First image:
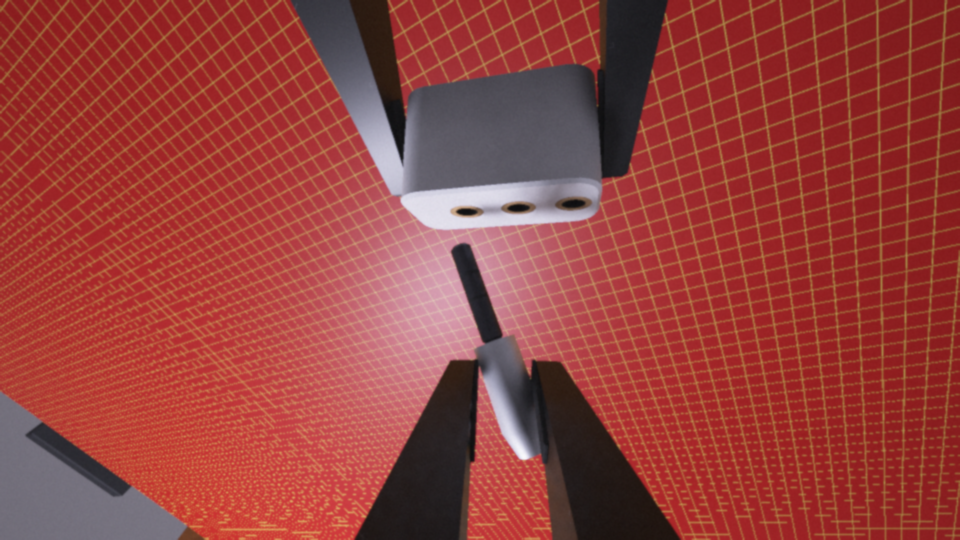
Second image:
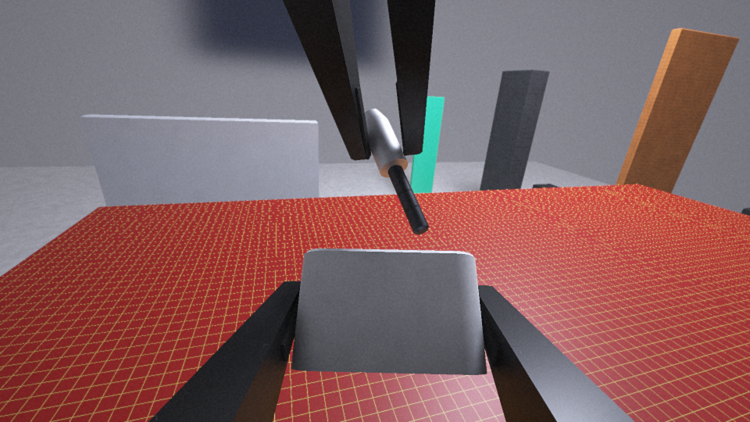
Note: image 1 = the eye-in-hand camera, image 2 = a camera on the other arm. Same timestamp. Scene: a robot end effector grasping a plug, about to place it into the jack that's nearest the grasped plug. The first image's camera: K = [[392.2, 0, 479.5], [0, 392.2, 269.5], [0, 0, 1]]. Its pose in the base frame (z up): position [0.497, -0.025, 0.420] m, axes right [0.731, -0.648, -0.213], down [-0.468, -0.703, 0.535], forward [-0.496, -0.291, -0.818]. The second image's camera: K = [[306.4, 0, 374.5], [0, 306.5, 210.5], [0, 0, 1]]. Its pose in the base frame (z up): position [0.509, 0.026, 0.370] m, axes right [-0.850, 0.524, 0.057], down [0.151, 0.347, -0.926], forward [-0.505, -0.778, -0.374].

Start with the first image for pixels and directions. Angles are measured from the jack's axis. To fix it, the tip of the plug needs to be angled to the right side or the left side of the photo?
It needs to be angled to the right side.
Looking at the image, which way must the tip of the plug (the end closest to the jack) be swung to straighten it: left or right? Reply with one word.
right
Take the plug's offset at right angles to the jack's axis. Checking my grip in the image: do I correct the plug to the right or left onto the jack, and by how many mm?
Right, 2 mm
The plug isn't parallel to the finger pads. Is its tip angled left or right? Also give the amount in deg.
Left, 20 deg
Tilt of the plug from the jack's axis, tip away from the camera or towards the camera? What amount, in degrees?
Away, 1 deg
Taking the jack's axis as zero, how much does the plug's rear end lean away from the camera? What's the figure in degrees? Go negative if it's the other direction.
-1
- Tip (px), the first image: [459, 245]
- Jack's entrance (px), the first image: [466, 211]
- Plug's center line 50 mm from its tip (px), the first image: [519, 412]
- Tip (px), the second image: [422, 231]
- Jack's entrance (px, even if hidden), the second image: [417, 260]
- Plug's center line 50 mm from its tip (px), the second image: [378, 132]
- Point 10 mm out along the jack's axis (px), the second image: [417, 233]
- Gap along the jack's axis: 1.1 cm
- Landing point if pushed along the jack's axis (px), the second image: [423, 260]
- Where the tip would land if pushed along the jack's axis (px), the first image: [460, 212]
